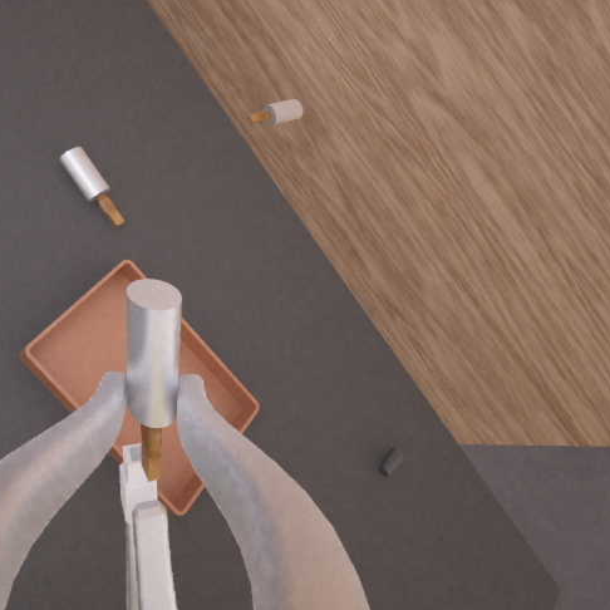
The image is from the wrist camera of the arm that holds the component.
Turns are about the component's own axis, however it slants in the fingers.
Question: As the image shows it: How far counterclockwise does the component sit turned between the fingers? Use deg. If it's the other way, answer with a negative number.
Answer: 21
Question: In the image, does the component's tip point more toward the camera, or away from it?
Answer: Away
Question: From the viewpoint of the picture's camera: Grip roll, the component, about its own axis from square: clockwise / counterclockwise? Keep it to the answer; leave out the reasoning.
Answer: Counterclockwise
